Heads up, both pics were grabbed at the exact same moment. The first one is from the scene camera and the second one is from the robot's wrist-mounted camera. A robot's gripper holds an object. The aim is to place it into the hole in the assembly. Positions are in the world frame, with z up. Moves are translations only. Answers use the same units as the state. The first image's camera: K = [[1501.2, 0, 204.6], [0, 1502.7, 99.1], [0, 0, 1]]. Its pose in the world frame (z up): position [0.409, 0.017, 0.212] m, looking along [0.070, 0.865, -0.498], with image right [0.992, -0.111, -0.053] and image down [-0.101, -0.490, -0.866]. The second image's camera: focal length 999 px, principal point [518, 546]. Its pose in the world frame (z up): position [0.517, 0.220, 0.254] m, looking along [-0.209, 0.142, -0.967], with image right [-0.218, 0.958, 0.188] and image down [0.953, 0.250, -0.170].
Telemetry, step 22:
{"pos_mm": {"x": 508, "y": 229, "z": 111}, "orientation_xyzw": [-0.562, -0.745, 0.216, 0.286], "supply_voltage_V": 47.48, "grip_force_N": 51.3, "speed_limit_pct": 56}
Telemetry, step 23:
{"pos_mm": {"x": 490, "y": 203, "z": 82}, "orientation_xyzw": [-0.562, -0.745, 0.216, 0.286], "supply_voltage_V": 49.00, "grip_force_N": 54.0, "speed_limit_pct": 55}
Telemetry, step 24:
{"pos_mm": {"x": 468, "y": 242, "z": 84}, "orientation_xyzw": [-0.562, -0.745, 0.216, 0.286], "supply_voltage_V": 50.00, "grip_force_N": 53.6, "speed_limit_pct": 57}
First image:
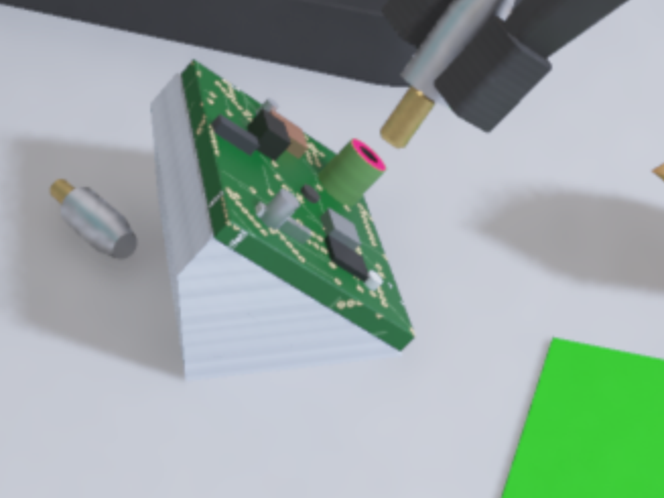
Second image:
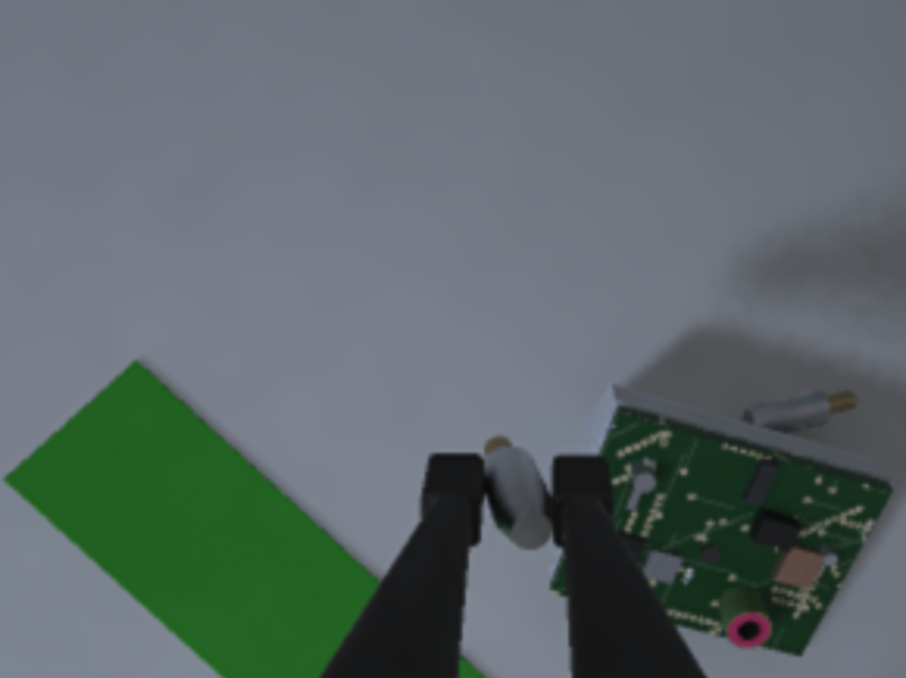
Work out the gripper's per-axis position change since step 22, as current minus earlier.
{"x": -40, "y": 13, "z": -27}

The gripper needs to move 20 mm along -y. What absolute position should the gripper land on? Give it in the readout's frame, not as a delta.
{"x": 468, "y": 222, "z": 84}
